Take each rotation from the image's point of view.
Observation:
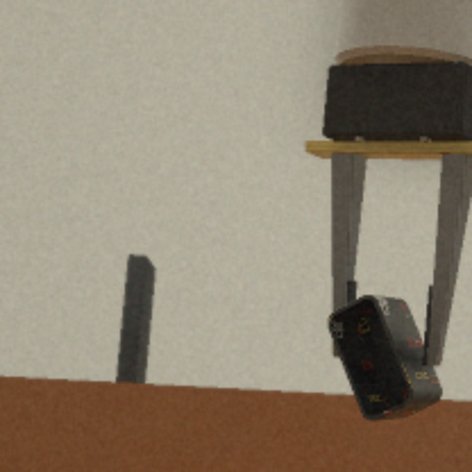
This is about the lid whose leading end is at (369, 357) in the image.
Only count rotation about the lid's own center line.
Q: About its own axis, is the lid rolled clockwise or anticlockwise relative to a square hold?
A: anticlockwise

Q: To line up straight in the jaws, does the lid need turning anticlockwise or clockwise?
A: clockwise

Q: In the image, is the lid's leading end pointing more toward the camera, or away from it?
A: toward
